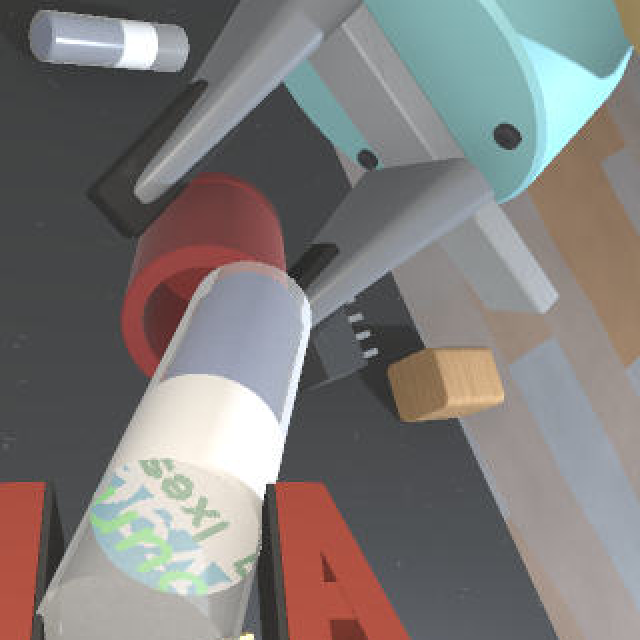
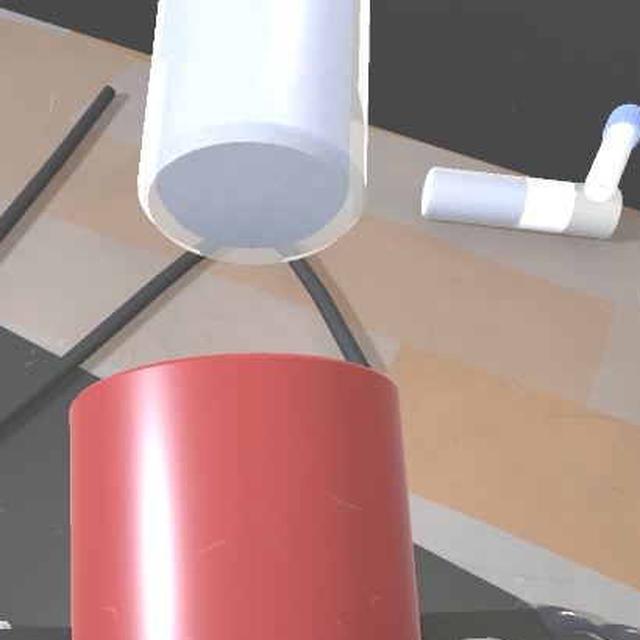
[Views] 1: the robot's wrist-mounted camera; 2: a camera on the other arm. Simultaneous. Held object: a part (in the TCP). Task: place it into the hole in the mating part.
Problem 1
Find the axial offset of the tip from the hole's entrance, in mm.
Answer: 12.3 mm
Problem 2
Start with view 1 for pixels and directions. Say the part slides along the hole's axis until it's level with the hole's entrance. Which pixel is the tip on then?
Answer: (250, 279)
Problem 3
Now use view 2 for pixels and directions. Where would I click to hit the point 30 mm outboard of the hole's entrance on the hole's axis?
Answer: (218, 88)
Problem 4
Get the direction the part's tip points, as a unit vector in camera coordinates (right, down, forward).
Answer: [-0.08, 0.94, -0.33]
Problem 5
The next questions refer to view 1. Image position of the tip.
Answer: (251, 315)
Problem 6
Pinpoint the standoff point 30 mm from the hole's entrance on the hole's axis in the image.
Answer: (197, 431)
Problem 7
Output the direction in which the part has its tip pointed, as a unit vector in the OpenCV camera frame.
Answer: [0.24, -0.56, 0.80]
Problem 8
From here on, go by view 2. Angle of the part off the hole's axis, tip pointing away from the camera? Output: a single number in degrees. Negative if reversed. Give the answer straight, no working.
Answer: -7.5
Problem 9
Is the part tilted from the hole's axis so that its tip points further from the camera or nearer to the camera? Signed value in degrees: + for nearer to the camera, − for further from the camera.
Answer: 7.5
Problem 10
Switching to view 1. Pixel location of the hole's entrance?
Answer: (205, 326)
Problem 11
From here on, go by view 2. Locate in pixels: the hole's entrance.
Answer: (233, 405)
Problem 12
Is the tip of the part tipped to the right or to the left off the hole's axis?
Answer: left
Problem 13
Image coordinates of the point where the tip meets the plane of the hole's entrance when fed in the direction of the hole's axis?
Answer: (258, 364)
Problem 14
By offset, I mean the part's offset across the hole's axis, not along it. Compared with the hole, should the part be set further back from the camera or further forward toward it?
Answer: Further back
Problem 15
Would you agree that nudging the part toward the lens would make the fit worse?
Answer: Yes
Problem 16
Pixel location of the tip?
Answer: (249, 209)
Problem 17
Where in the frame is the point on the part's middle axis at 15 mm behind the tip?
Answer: (260, 52)
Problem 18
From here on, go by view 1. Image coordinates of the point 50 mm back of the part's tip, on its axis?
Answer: (169, 542)
